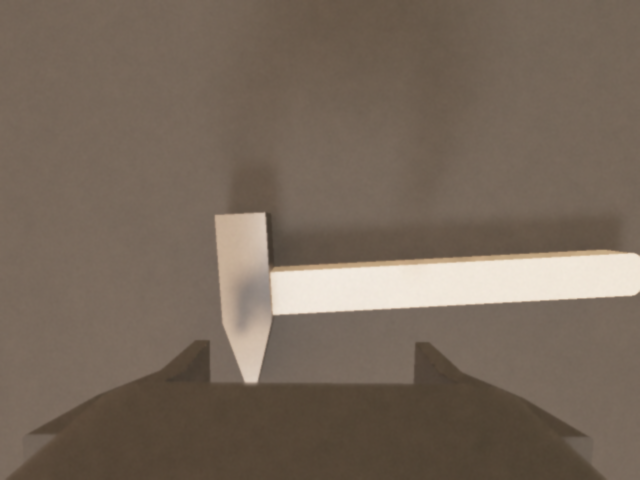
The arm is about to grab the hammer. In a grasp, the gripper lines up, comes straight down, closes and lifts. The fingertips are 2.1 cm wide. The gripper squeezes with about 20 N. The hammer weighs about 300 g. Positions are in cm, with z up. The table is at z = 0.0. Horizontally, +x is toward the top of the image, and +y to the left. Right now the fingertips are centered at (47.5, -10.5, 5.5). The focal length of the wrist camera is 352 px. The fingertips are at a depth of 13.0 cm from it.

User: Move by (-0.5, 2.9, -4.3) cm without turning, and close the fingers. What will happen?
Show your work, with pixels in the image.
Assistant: Open fingertips: (176, 340) and (330, 342)
Their height above the table: 1.2 cm
Way in: clear.
The fingers overlap it by 1.0 cm from their tips.
Width at the pads: 1.9 cm
Once gripped, the pads press on it about 15° from head-on.
Weight: about 300 g
Center of mass: (273, 285), 2.9 cm horizontally from the middle of where it's gripped
The pads can hold that.
Answer: It's held firmly, and lifts cleanly.

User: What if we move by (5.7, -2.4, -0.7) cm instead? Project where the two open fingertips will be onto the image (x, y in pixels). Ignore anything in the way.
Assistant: (276, 211) and (475, 214)

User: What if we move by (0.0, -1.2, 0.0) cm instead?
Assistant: (244, 367) and (447, 369)
